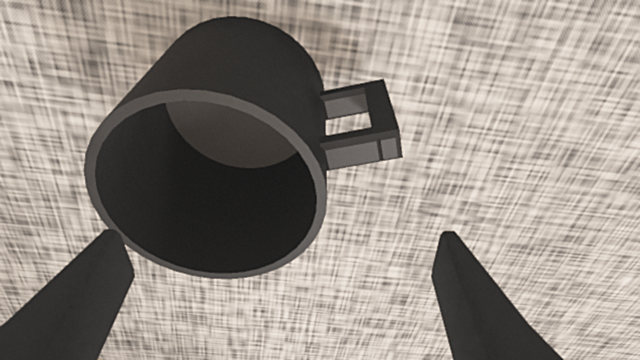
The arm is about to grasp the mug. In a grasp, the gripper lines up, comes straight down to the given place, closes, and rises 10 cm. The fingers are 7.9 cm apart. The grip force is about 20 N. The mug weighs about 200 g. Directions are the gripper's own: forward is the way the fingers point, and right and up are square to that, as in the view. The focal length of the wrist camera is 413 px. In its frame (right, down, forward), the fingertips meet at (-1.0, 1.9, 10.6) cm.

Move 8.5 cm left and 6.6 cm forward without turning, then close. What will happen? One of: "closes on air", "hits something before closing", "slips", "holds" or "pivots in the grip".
holds
